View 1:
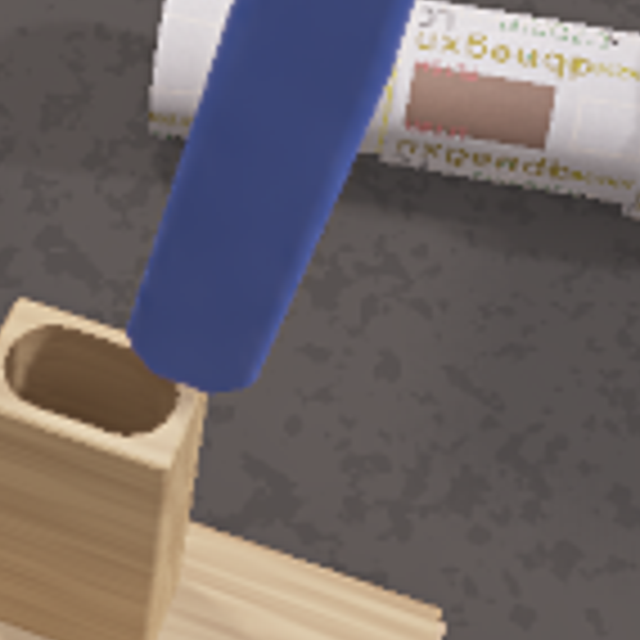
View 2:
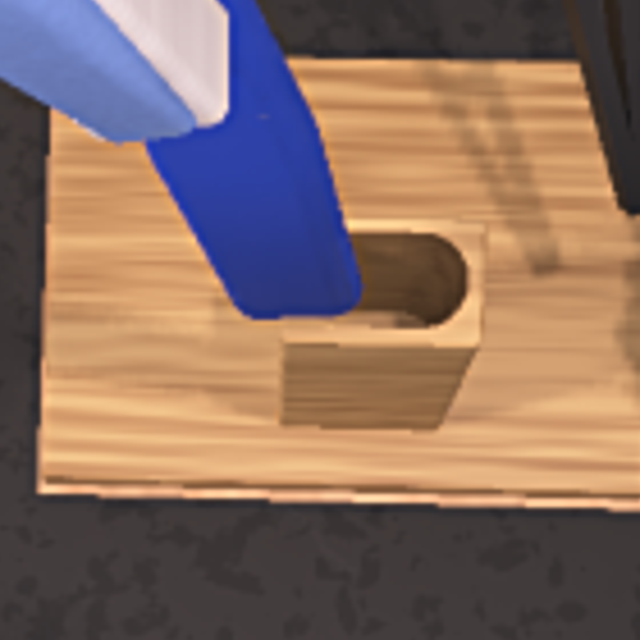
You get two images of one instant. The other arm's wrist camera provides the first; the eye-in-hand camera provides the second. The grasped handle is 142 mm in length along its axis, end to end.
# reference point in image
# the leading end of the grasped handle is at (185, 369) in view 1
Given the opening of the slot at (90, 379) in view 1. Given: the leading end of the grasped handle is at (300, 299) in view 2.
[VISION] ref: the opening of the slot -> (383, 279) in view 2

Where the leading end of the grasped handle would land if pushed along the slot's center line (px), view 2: (300, 305)
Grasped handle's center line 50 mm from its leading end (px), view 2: (234, 145)

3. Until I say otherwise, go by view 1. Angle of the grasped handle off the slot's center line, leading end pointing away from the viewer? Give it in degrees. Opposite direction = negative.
1.5

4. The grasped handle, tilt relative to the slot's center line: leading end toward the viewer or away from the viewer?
Away
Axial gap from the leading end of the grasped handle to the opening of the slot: 2.7 mm
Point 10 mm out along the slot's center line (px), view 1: (94, 324)

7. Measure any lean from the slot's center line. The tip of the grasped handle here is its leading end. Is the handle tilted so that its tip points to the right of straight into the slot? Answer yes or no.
no

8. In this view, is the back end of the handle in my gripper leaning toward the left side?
No
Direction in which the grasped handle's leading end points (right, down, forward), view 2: [0.17, 0.00, 0.99]
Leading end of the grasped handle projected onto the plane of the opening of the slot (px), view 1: (183, 384)

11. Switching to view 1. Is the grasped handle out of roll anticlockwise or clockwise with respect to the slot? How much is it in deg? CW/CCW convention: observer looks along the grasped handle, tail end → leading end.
Anticlockwise, 1.7 deg
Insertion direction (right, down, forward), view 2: [0.04, 0.01, 1.00]
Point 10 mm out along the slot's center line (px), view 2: (390, 253)
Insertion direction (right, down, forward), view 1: [-0.06, 0.63, 0.78]
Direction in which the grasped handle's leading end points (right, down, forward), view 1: [-0.19, 0.59, 0.79]
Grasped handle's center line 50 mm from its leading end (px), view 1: (304, 56)
